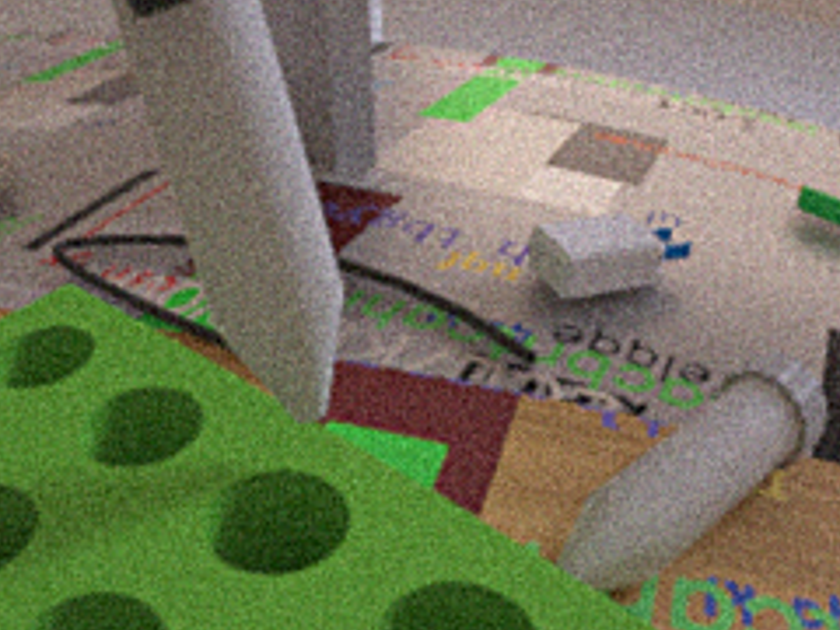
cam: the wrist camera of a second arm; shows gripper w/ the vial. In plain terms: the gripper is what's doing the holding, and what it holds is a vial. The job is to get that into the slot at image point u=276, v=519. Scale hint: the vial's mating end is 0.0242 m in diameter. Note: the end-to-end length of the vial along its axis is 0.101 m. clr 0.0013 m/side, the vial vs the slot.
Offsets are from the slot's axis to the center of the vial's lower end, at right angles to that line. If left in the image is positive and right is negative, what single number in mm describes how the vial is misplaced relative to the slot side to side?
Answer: -8.1 mm

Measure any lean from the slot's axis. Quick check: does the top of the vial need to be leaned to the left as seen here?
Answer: No.

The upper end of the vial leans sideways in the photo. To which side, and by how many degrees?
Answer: Left, 10°

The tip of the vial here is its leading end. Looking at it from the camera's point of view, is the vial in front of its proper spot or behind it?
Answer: behind

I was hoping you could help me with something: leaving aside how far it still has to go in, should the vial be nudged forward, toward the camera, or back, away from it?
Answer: forward

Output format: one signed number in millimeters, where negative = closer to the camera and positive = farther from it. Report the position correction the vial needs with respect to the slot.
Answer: -18.8

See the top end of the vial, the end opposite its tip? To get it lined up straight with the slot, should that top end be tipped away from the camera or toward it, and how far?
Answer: Toward the camera, 18 degrees.
